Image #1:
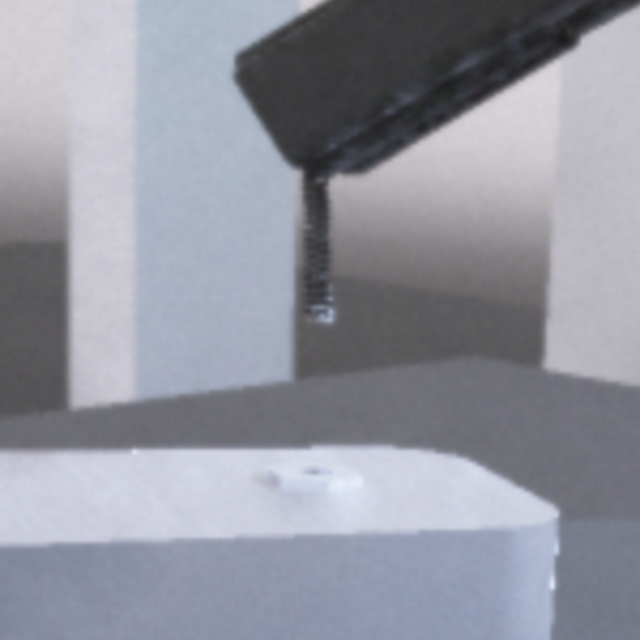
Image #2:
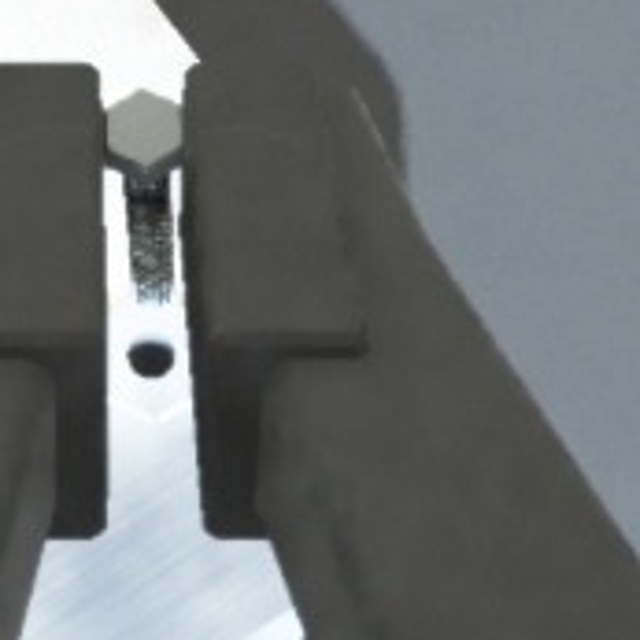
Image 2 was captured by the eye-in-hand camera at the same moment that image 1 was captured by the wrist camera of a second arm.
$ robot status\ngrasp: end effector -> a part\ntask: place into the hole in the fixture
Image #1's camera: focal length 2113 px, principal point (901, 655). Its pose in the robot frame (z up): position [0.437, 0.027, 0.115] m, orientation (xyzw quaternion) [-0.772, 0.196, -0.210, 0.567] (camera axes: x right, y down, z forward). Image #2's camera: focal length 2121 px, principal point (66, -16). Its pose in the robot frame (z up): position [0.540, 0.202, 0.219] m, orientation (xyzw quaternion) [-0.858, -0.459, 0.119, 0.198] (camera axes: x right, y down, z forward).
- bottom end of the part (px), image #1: (318, 319)
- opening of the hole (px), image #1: (314, 471)
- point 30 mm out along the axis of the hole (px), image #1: (322, 164)
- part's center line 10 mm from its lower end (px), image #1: (316, 215)
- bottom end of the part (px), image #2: (153, 289)
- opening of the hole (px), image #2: (151, 355)
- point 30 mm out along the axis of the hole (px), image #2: (157, 208)
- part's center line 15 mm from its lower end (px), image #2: (148, 200)
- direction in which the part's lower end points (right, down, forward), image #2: [0.06, 0.48, 0.88]
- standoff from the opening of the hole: 1.52 cm
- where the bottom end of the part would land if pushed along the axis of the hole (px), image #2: (150, 356)
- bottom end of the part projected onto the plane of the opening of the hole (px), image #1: (314, 471)

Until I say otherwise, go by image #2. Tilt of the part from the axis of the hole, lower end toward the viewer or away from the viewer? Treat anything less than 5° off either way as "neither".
neither

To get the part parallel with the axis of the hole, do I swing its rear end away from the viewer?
no

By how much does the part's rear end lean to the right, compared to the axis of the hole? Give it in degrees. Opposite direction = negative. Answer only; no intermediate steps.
-2

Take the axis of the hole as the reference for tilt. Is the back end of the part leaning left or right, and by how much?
Left, 2°
